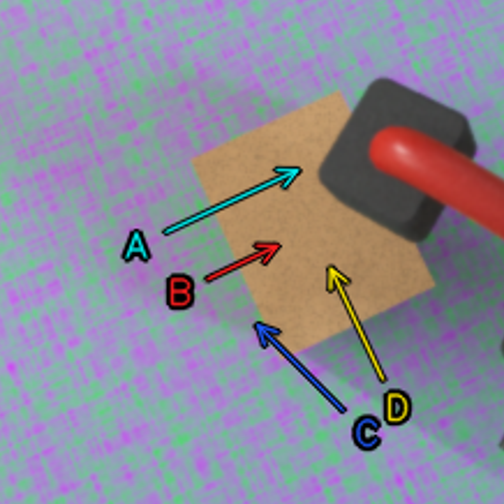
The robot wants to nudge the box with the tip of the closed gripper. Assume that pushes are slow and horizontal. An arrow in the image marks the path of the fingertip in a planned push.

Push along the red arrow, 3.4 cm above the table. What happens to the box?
It slides along with almost no turn.
